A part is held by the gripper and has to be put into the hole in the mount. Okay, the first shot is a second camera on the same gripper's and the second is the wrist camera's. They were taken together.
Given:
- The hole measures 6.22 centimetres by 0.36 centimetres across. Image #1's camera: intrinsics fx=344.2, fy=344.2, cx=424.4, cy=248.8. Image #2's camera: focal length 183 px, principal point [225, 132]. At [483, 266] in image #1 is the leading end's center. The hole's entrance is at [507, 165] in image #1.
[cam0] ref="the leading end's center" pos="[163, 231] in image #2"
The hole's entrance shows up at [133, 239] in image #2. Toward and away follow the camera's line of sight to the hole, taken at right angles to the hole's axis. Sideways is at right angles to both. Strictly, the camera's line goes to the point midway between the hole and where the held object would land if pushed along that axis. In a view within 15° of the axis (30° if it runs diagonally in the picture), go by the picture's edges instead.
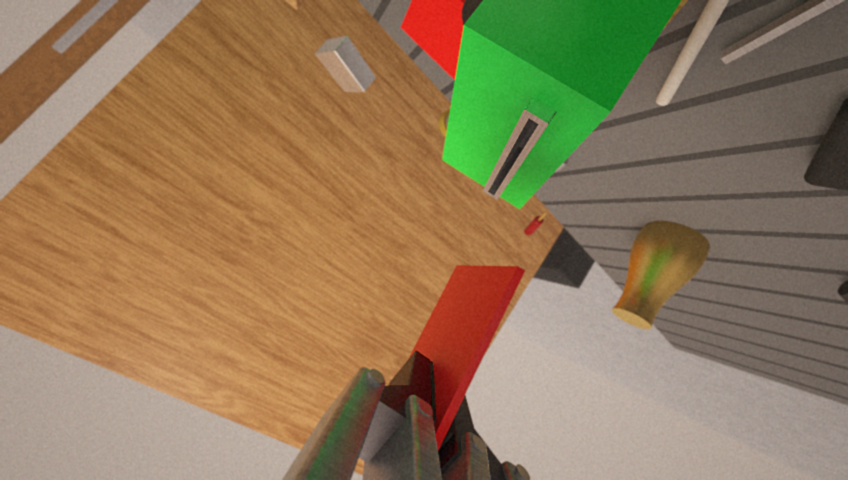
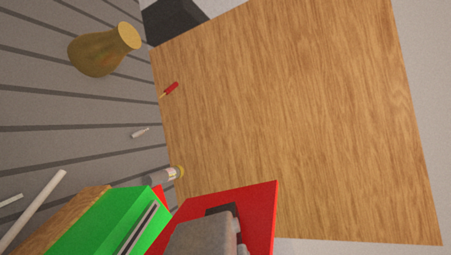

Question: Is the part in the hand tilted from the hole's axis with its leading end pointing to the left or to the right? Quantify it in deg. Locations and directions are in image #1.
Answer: left, 6 degrees
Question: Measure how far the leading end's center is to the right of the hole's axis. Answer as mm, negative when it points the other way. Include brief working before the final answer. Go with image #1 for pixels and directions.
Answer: Leading end at [483, 266], hole at [507, 165]
Gap along the axis ≈ 39.8 mm
Pushed straight in, it lands at [537, 183]
Its miss has a component of 34.9 px to the right
Scale that way ≈ 2.57 px/mm
Offset = 34.9 / 2.57 = 13.6 mm
Final answer: 13.6
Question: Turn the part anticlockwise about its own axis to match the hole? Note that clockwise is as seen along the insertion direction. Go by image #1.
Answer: yes
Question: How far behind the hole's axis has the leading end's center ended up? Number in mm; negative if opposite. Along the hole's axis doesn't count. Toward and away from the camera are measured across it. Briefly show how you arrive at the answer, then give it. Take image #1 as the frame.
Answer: Image #1: leading end at [483, 266], hole at [507, 165]
Image #2: leading end at [163, 231], hole at [133, 239]
Let g be the gap along the axis, d the offset away from image #1's camera, and s the offset to the right in image #1
s ≈ 13.6 mm
In image #1 it looks 34.4 mm out along the axis: 0.88 g + 0.48 d - 0.03 s = 34.4
In image #2 it looks -5.5 mm across the axis (down is positive): -0.9 d - 0.43 s = -5.5
Solving: g = 39.8 mm, d = -0.4 mm
Final answer: -0.4
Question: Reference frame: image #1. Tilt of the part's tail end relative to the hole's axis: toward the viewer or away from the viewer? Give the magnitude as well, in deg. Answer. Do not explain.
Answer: away, 4 degrees
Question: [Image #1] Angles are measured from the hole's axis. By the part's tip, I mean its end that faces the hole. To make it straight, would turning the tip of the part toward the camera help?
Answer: No
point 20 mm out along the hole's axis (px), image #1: [480, 205]
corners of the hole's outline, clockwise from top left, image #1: [528, 118], [538, 124], [494, 195], [487, 191]
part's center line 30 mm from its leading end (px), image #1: [445, 340]
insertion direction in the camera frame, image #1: [0.56, -0.81, 0.18]
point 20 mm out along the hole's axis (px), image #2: [152, 240]
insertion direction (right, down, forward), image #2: [-0.90, 0.18, 0.41]
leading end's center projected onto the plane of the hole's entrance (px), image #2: [121, 229]
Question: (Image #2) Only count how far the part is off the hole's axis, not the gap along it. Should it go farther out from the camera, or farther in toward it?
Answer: Farther out from the camera, 12.2 mm.
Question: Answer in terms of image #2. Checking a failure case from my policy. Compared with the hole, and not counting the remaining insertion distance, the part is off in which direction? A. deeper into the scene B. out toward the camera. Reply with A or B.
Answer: B
